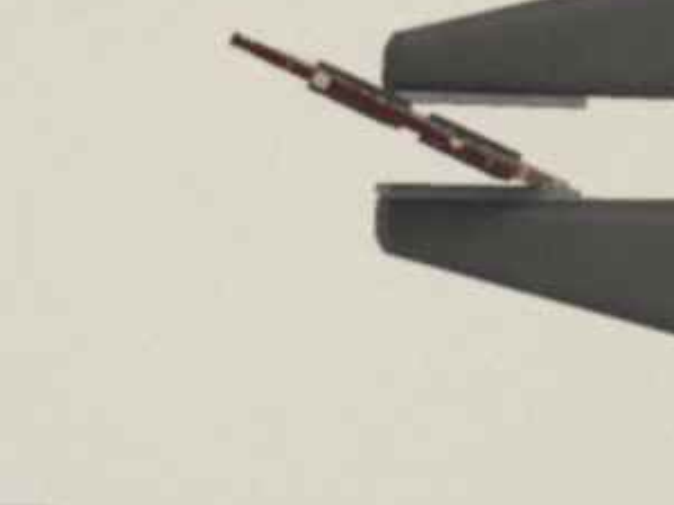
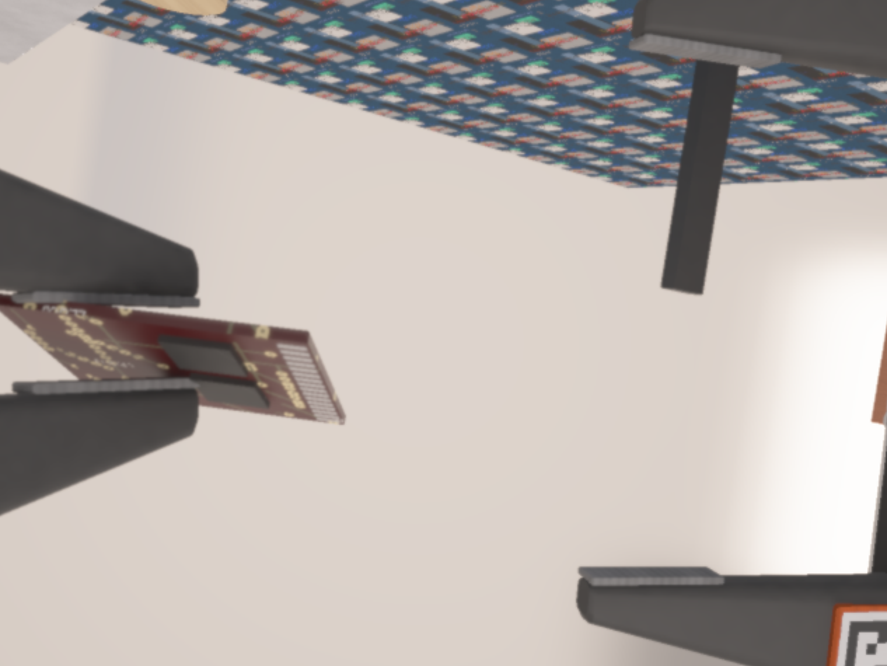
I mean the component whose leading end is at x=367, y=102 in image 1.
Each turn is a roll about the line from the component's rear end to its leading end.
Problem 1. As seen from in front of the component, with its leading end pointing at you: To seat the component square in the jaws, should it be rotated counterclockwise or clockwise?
counterclockwise
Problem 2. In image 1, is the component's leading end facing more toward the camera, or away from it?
toward
